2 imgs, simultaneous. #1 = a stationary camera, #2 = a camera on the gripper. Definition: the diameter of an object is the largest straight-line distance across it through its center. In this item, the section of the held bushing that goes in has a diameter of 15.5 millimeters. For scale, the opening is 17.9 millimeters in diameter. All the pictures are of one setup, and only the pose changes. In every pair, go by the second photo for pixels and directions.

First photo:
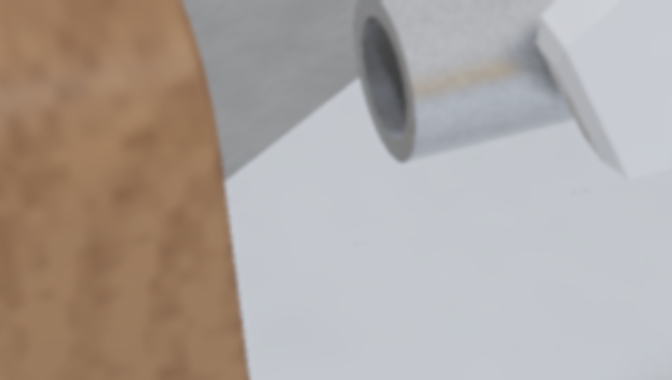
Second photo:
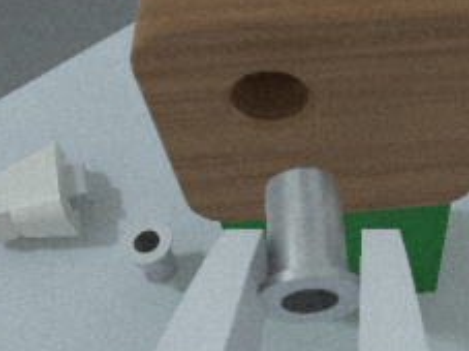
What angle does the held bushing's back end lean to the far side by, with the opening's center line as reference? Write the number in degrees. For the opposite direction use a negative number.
0
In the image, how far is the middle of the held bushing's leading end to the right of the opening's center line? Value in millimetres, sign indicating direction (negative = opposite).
+6.6
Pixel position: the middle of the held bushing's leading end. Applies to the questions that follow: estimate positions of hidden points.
(302, 189)
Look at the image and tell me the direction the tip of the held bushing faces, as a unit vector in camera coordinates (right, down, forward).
[-0.11, -0.80, 0.59]

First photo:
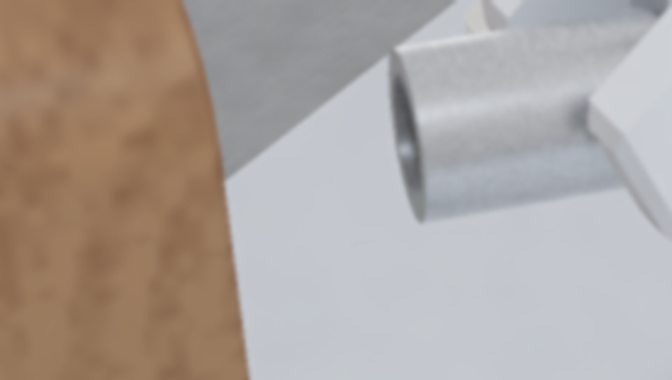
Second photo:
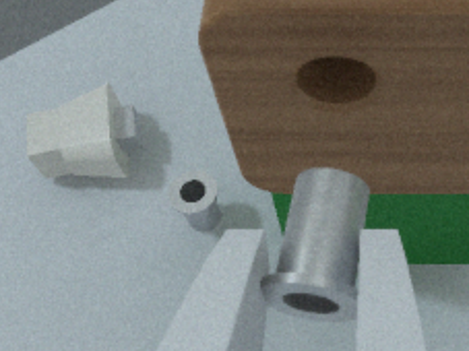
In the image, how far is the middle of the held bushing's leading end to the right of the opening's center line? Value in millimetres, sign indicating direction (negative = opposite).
0.0
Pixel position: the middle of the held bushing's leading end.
(332, 186)
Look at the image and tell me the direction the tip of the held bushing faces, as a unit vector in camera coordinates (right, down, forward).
[0.14, -0.84, 0.52]

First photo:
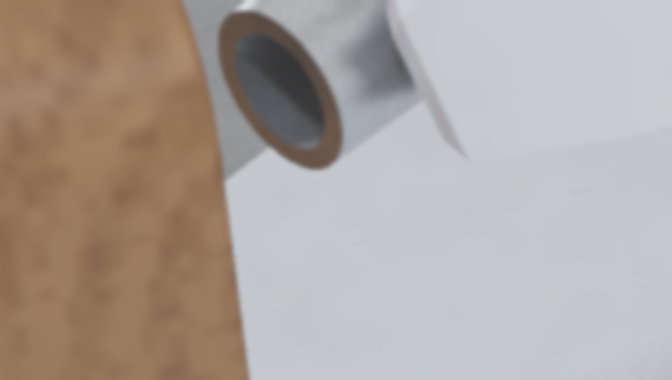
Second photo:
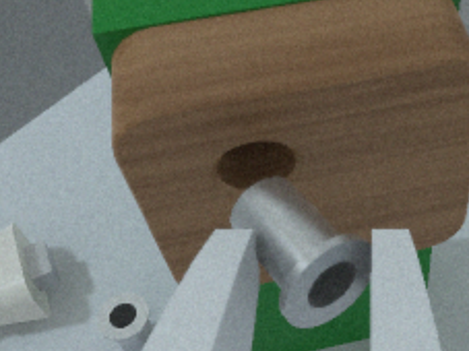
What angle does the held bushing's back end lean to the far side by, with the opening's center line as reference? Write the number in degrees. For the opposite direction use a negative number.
-10
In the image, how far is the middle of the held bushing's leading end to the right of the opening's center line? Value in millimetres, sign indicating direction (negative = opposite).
-0.1
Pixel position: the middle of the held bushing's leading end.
(263, 207)
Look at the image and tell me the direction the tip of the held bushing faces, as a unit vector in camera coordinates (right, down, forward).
[-0.60, -0.52, 0.60]

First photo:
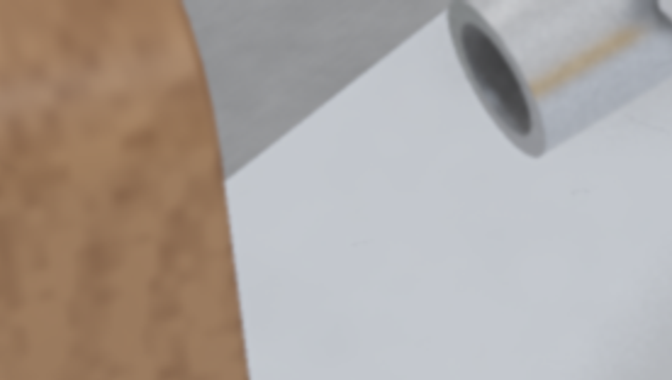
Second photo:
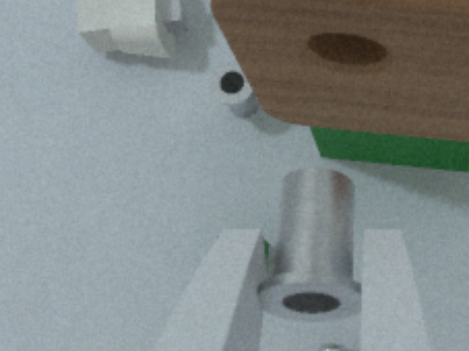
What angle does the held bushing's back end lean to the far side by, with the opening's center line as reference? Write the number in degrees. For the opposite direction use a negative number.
-16
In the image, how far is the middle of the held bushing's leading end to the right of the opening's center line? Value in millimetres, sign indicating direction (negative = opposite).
-2.3
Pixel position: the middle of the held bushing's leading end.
(317, 187)
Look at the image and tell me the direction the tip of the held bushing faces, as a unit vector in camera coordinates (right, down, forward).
[0.00, -0.83, 0.55]

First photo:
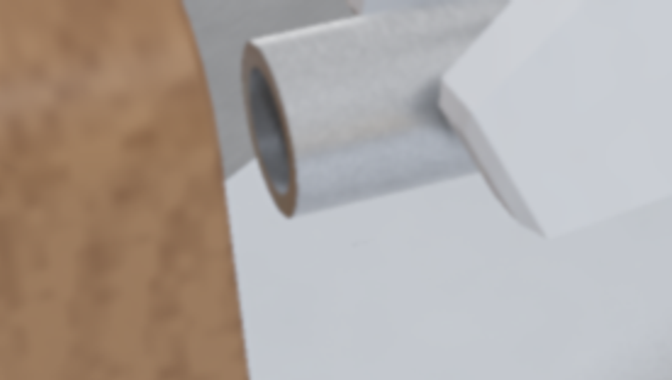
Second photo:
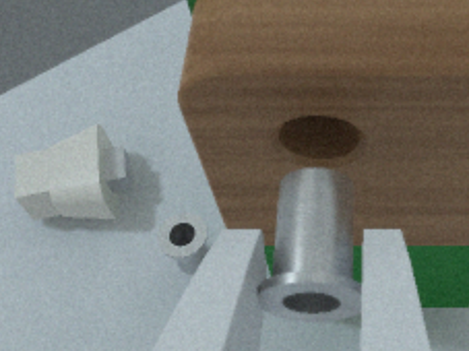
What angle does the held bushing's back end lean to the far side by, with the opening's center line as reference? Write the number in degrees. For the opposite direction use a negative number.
0
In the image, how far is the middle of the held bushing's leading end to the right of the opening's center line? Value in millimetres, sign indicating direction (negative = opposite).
0.0
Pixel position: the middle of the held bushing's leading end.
(317, 187)
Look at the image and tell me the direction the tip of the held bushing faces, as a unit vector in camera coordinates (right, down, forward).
[0.00, -0.83, 0.55]
